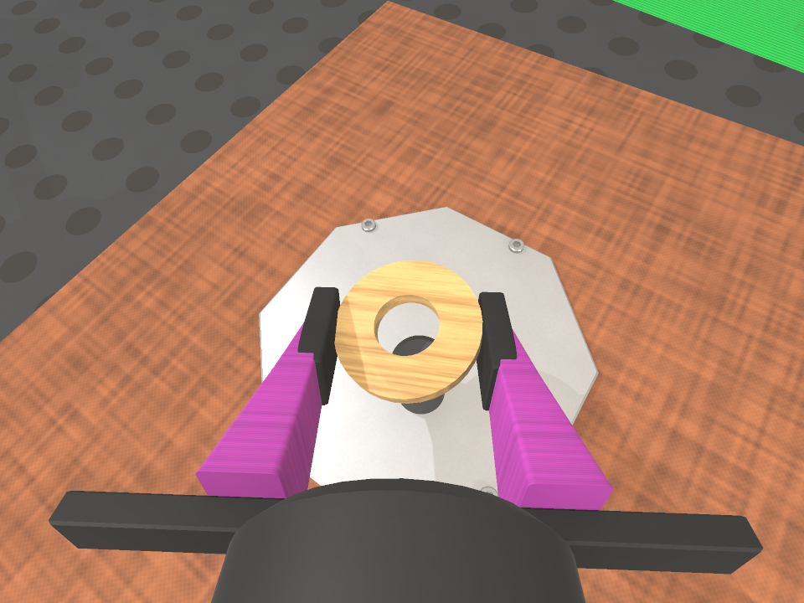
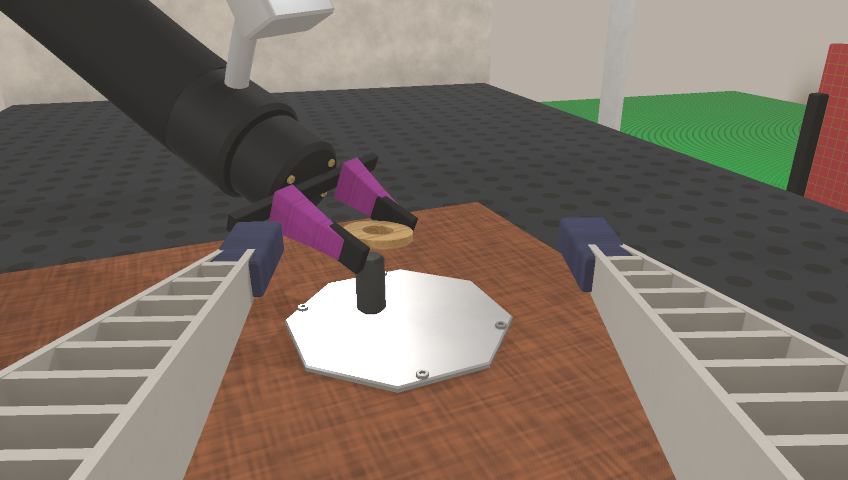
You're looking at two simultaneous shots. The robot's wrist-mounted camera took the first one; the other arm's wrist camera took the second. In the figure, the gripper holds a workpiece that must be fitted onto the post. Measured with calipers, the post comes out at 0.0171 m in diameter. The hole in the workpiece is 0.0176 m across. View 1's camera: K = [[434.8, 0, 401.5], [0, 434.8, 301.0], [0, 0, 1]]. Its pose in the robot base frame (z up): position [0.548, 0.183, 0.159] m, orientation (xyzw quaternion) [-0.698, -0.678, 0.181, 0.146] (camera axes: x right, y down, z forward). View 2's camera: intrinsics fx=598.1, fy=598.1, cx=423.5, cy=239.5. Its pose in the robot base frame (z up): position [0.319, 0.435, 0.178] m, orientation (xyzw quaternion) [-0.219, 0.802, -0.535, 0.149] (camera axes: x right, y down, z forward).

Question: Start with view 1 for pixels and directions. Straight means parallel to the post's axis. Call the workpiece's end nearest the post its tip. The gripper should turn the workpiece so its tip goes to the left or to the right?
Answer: So the tip goes to the left.
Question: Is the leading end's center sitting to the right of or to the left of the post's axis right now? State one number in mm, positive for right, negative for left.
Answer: -2
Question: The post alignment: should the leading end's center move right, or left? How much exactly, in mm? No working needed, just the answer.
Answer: Right, 2 mm
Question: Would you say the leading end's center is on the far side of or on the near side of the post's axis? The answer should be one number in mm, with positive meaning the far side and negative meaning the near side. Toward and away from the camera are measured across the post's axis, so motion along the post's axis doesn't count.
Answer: 5
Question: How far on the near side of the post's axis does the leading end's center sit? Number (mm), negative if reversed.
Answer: -5
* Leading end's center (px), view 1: (409, 331)
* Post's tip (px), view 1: (419, 360)
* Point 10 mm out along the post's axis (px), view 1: (418, 347)
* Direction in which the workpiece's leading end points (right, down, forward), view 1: [0.16, 0.45, 0.88]
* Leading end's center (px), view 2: (377, 238)
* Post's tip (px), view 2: (369, 255)
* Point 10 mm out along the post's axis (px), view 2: (368, 239)
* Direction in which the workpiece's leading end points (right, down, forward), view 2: [-0.06, 0.95, 0.30]
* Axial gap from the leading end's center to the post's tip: 11 mm
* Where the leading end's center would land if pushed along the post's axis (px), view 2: (378, 256)
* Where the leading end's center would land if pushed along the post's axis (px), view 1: (410, 345)
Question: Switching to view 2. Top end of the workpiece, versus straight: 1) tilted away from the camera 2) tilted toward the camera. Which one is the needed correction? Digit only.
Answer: 2
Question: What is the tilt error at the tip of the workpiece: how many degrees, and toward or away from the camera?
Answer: 5° toward the camera
